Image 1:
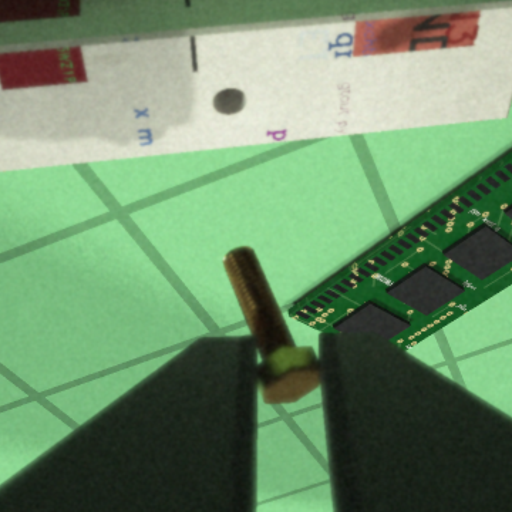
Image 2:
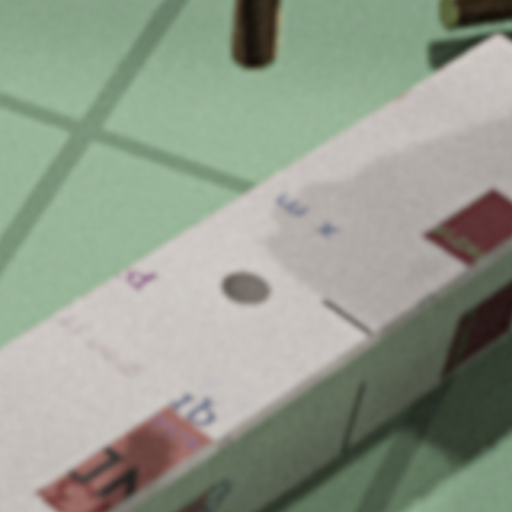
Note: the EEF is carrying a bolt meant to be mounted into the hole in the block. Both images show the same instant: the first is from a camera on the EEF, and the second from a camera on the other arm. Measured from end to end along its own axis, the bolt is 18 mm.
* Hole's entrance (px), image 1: [229, 101]
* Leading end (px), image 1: [238, 256]
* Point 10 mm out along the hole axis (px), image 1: [239, 154]
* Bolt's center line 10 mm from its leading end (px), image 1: [267, 325]
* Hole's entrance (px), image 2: [245, 288]
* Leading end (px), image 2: [254, 55]
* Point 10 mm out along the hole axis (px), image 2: [267, 200]
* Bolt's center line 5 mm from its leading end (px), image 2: [257, 11]
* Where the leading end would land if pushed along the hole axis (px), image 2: [209, 245]
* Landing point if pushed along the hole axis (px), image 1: [218, 135]
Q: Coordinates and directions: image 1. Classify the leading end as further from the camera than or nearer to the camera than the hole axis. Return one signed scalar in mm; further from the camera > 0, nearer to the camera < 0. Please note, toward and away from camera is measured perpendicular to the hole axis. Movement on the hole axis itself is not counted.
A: 5.5
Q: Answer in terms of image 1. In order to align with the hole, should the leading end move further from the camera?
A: No
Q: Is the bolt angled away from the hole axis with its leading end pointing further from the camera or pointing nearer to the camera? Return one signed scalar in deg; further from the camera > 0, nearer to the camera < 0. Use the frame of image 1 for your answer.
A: -2
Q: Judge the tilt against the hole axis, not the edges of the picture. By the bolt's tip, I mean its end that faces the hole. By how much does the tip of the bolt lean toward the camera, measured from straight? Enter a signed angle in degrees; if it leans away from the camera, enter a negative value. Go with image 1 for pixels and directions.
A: 2°
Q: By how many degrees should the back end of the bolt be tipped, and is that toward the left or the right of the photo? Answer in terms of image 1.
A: 11°, toward the left.
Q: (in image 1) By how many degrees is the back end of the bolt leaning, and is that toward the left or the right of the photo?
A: 11°, toward the right.
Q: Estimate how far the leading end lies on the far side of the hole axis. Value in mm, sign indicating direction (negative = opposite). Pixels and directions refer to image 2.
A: 4.5
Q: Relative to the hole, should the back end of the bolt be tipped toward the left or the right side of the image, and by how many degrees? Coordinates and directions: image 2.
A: Toward the right side, 6 degrees
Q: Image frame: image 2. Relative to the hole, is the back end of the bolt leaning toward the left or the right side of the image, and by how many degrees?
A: Toward the left side, 6 degrees
